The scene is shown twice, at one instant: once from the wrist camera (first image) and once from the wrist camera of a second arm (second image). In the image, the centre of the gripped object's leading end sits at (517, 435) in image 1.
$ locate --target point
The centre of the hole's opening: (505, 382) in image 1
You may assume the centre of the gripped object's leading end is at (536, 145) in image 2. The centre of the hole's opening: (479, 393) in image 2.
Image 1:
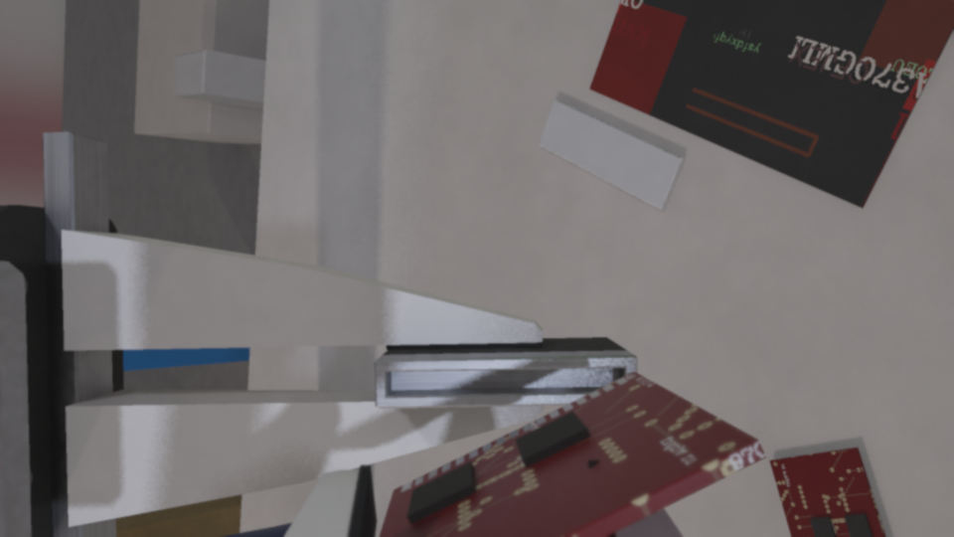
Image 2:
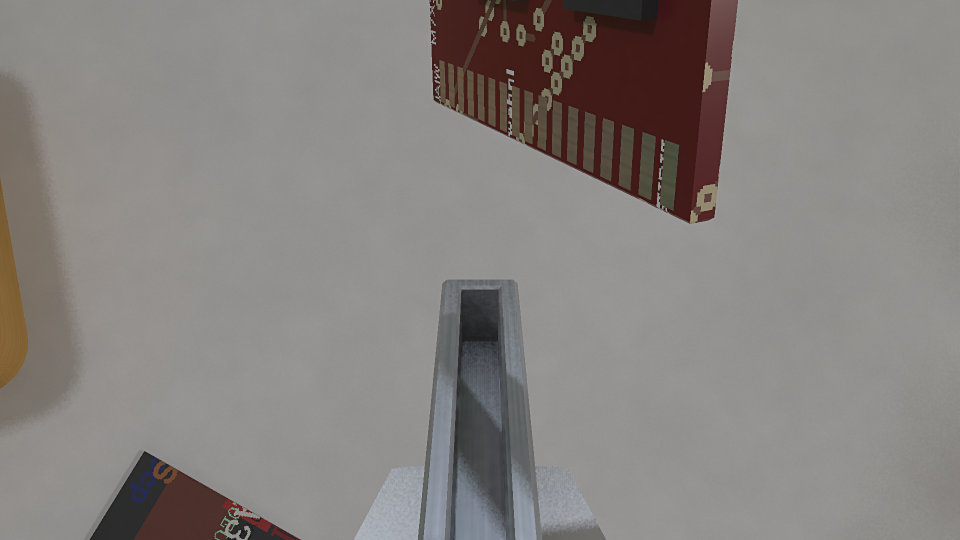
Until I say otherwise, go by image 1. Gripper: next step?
Tilt the gripped object's tail end 2° left, pivoting on its leading end. Turn it 25° clockwise, as seen from its tail end. Shift the gripped object 1.1 mm left and 4.1 mm up in the image. Then push it straight in.
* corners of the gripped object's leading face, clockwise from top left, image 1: (393, 489), (634, 371), (639, 381), (398, 500)
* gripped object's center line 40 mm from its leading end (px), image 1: (551, 531)
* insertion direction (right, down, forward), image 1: [0.02, -0.01, 1.00]
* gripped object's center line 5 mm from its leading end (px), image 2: (537, 75)
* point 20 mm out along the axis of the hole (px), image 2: (479, 159)
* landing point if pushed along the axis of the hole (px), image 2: (529, 386)
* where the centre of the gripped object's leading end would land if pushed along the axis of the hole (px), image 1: (512, 407)

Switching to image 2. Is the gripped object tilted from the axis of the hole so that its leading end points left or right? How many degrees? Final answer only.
right, 1°
